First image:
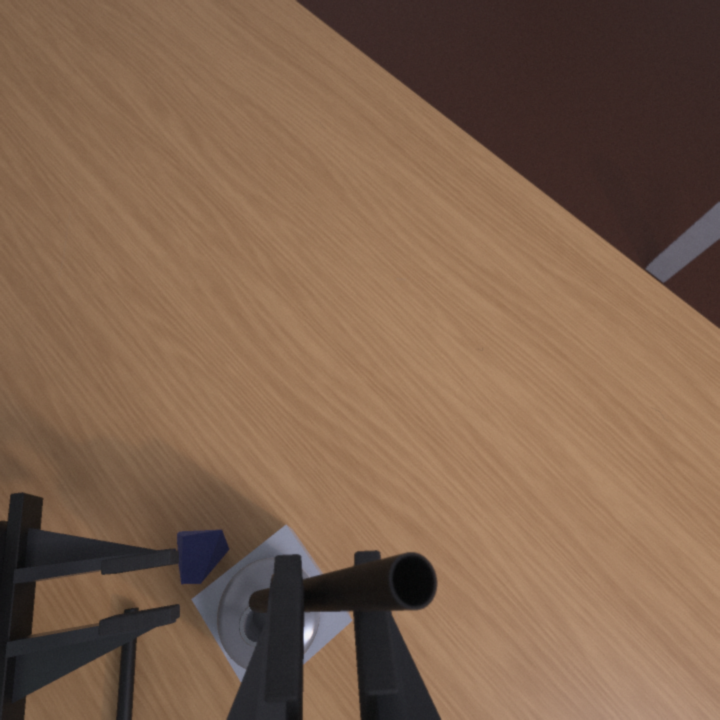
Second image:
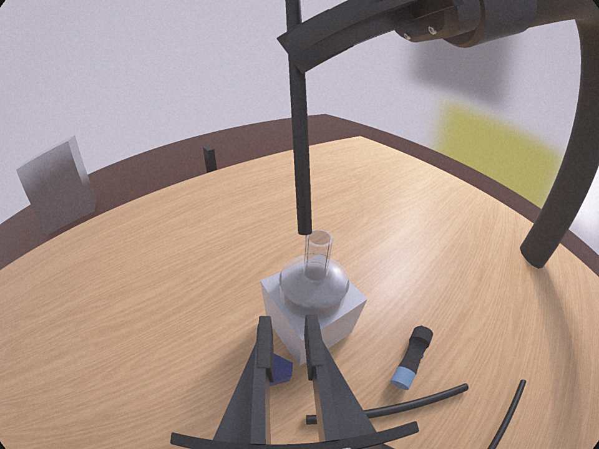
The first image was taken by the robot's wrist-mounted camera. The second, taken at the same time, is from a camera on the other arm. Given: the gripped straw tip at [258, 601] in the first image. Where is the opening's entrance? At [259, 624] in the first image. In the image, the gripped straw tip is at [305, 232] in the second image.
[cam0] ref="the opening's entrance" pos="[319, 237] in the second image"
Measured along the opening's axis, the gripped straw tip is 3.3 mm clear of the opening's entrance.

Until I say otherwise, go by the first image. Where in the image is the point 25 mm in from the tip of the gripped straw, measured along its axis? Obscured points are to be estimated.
[269, 600]
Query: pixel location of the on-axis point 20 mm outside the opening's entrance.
[252, 631]
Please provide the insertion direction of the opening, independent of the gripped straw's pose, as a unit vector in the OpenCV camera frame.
[-0.05, 0.38, 0.92]
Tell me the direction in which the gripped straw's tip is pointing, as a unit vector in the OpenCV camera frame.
[-0.32, 0.45, 0.83]
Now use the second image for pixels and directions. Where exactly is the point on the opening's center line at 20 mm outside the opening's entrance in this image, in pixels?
[322, 209]
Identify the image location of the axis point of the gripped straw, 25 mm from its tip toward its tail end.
[303, 191]
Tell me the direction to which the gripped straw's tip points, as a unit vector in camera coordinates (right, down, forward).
[0.05, 0.93, 0.37]
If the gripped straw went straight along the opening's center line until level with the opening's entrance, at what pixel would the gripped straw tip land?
[304, 236]
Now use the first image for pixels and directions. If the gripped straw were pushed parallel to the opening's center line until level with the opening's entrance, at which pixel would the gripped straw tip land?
[259, 600]
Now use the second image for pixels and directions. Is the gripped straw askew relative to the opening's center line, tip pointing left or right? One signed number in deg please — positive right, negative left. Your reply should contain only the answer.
6
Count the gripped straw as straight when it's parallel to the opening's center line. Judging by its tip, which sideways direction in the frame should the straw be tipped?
Left
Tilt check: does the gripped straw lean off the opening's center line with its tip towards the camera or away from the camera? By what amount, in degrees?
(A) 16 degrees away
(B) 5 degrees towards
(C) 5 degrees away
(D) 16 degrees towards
D
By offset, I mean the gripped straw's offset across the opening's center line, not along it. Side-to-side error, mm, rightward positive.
-8.9 mm
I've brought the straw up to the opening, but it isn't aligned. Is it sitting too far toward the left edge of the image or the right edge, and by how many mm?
The left edge, 8.9 mm
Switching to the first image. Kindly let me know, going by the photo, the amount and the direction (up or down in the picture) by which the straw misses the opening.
Up, 8.9 mm
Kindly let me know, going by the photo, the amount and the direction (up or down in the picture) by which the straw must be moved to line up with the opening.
Down, 8.9 mm
